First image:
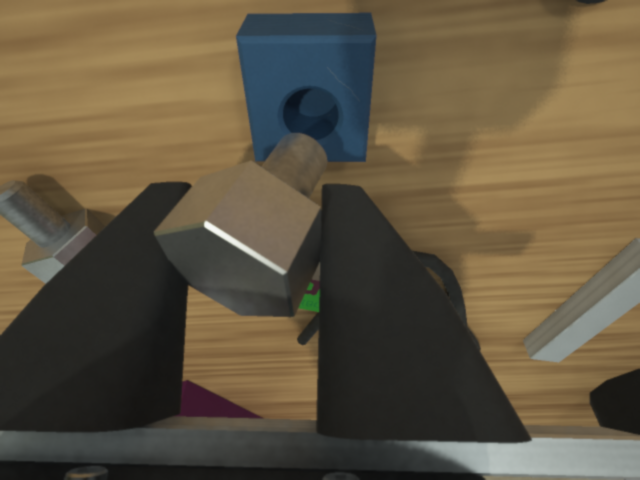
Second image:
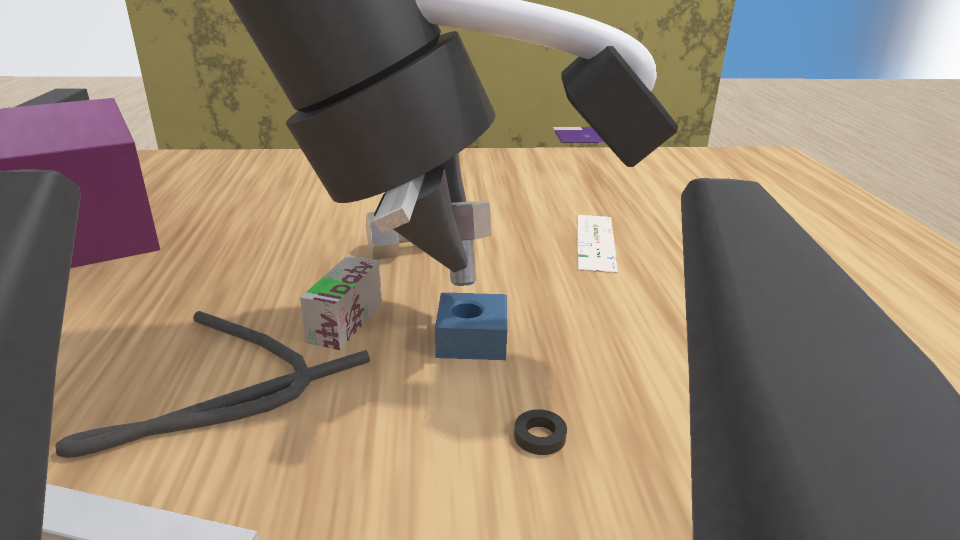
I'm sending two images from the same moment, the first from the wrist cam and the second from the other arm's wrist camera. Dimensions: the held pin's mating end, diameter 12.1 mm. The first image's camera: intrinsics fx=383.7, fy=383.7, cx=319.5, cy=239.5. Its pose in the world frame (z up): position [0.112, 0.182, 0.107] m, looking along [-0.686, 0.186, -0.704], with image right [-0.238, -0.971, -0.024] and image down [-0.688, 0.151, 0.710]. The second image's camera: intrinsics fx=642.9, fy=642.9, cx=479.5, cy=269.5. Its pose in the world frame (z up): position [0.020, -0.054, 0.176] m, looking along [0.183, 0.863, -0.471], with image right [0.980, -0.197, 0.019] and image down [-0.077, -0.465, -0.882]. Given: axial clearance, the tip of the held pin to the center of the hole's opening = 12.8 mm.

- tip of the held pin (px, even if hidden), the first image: (305, 151)
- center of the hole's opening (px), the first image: (310, 118)
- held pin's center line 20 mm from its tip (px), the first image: (267, 211)
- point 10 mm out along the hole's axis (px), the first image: (308, 139)
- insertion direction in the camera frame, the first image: [0.02, -0.71, 0.70]
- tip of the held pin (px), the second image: (463, 284)
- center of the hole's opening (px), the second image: (466, 308)
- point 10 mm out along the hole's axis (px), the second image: (467, 290)
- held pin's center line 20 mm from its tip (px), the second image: (460, 240)
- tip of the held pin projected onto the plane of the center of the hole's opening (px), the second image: (463, 307)
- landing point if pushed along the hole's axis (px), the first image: (307, 124)
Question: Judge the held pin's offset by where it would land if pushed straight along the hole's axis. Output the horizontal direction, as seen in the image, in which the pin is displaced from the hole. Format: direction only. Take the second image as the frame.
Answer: left
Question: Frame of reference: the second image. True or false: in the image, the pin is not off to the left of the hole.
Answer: False
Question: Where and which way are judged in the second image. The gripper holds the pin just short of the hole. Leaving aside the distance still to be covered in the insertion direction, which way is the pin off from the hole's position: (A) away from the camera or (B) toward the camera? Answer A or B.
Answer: A
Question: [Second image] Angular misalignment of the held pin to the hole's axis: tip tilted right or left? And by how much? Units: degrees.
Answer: 4 degrees right
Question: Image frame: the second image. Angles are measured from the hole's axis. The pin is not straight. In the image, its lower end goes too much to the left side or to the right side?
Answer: right
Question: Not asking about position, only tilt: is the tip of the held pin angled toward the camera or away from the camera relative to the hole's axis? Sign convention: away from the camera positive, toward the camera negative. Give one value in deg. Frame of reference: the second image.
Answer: -20
